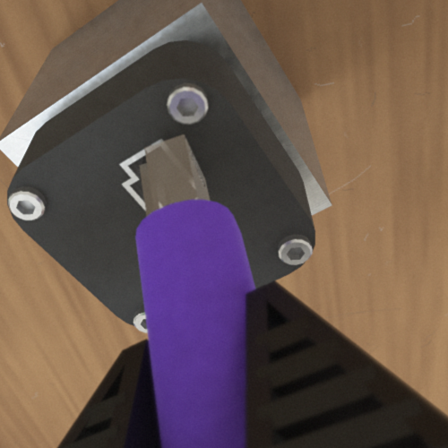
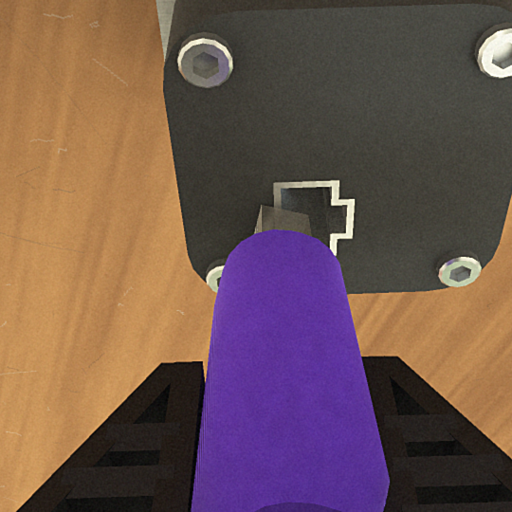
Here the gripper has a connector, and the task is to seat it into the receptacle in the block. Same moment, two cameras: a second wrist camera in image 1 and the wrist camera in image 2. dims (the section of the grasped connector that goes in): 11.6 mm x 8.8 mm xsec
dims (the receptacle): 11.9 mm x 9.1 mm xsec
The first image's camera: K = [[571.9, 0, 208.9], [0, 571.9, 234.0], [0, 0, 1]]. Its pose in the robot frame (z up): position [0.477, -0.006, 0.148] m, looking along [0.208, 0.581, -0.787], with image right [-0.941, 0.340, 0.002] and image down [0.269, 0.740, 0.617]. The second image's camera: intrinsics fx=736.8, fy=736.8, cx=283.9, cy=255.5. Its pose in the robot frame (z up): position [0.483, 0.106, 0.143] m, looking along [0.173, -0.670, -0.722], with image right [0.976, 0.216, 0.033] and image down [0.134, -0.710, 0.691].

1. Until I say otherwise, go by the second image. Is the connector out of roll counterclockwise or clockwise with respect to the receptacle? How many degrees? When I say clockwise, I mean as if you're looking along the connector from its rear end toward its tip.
16° clockwise
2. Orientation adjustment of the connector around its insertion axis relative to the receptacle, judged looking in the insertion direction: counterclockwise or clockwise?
counterclockwise
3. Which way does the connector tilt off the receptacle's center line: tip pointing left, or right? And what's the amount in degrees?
1° left
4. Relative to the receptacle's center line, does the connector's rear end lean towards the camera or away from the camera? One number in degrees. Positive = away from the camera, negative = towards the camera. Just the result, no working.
-19
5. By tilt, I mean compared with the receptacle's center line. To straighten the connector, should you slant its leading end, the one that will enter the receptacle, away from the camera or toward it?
toward
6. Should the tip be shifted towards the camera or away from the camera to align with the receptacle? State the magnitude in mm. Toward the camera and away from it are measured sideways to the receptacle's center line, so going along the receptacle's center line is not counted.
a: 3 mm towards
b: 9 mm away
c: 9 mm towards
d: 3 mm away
a
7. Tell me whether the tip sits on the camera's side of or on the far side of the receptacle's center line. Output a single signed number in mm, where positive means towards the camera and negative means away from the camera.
-3
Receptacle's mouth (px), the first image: (164, 180)
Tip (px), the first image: (175, 163)
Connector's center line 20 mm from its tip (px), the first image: (195, 263)
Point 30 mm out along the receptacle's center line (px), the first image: (151, 304)
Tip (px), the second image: (274, 246)
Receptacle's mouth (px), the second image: (306, 220)
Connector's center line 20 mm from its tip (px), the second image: (278, 317)
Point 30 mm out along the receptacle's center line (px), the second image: (321, 399)
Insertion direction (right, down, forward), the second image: [-0.03, -0.69, 0.72]
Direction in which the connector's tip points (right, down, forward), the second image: [-0.03, -0.42, 0.91]
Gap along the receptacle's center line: 2 mm
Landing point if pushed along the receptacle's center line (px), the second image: (274, 236)
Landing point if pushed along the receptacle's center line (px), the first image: (176, 156)
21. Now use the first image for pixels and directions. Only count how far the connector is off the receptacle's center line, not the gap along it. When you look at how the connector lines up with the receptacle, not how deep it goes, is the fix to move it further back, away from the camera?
Yes
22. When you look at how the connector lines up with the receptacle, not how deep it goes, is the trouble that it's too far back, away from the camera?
No
